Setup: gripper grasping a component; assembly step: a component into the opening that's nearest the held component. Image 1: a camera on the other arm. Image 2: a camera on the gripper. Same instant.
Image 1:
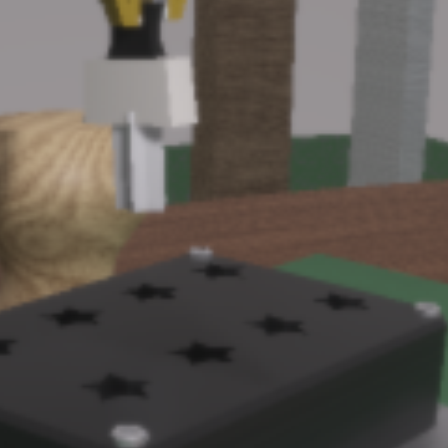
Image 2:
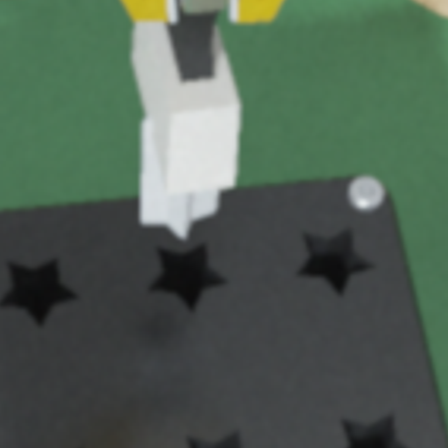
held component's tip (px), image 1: (143, 208)
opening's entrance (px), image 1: (151, 292)
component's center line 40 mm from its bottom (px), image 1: (135, 31)
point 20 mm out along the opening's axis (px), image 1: (151, 208)
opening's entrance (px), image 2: (186, 274)
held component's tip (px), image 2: (175, 207)
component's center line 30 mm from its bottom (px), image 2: (185, 64)
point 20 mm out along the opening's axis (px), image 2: (194, 208)
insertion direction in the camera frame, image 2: [-0.04, 0.34, 0.94]
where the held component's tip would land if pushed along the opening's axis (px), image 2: (169, 275)
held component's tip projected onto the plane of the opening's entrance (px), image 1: (142, 294)
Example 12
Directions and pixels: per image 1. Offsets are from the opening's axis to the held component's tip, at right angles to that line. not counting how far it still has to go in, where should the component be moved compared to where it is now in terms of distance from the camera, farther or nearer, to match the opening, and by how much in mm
farther, 2 mm
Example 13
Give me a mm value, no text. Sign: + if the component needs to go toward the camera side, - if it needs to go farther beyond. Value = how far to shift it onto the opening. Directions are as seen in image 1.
-2
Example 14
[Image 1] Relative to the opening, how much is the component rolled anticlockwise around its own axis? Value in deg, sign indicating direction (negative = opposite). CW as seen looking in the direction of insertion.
3
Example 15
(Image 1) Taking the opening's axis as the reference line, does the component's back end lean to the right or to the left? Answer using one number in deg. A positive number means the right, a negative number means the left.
-3
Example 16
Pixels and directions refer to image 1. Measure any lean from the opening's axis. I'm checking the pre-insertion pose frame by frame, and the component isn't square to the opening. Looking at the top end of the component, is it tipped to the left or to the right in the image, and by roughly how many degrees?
To the left, about 3°
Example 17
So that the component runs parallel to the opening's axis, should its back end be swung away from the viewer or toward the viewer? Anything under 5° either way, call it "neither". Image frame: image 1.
neither
